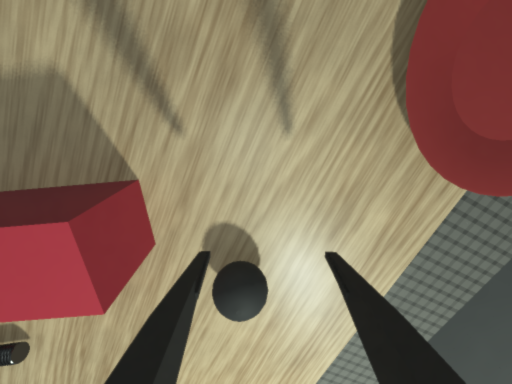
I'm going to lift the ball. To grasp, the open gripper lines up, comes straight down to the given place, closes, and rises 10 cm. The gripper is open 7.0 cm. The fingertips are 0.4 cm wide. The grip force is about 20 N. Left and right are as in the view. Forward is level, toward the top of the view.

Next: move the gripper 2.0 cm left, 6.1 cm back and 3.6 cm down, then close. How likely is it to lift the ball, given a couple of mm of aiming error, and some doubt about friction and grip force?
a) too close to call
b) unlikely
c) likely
c

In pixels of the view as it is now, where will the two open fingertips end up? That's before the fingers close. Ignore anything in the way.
[199, 290] and [281, 290]

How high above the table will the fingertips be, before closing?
3.0 cm

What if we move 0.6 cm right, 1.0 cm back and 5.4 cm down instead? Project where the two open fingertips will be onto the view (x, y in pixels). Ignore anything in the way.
[228, 226] and [311, 226]

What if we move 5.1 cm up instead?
[188, 327] and [361, 326]

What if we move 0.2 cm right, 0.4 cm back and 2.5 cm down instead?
[219, 238] and [316, 238]

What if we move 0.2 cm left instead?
[206, 253] and [321, 254]
